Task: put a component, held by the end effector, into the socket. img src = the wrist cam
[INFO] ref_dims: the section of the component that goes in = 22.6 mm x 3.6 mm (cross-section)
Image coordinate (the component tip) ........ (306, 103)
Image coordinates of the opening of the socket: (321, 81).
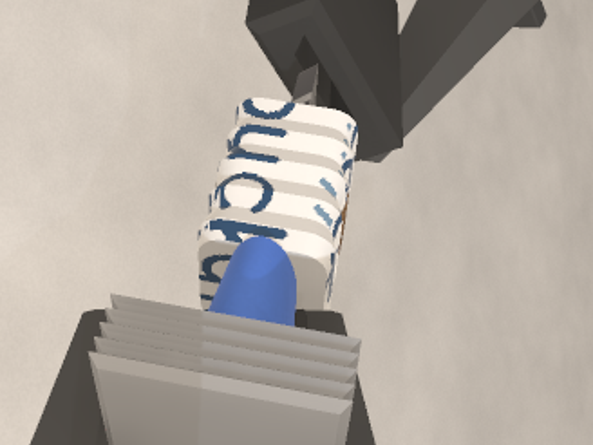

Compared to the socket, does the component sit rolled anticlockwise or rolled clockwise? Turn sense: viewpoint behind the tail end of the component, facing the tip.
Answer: Clockwise
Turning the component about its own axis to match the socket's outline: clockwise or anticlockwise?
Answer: Anticlockwise
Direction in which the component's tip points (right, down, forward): [0.17, -0.68, 0.71]
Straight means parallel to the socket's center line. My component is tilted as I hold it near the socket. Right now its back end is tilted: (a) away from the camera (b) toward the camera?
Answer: a
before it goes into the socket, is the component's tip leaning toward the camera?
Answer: yes
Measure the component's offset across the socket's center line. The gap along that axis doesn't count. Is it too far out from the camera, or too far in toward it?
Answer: Too far in toward the camera, 1 mm.
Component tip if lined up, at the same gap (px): (319, 108)
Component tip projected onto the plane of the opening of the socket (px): (308, 76)
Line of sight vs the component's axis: 45°
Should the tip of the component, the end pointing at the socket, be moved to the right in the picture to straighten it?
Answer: No
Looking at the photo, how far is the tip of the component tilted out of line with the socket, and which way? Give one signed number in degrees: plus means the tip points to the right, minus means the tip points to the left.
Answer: 6°
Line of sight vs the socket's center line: 39°
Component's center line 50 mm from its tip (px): (251, 330)
